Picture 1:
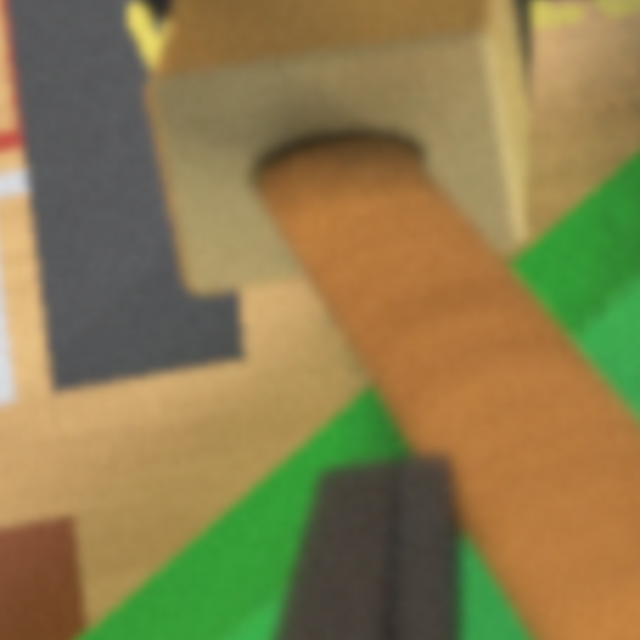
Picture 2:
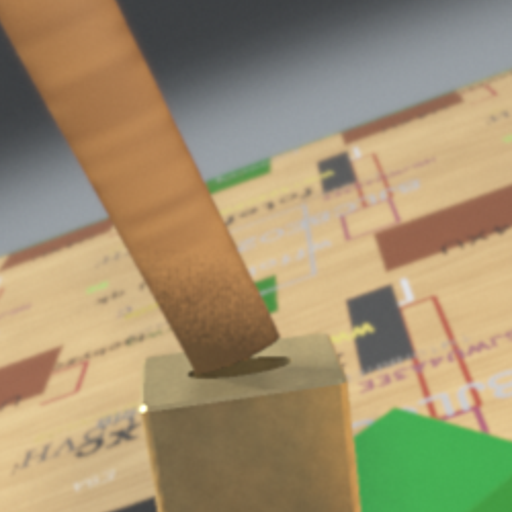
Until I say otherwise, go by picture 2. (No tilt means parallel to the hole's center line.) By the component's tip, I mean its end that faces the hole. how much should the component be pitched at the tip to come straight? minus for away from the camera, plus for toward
+7.2°
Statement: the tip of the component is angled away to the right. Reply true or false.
true
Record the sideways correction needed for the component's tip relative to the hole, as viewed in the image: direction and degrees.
Left, 17.5°
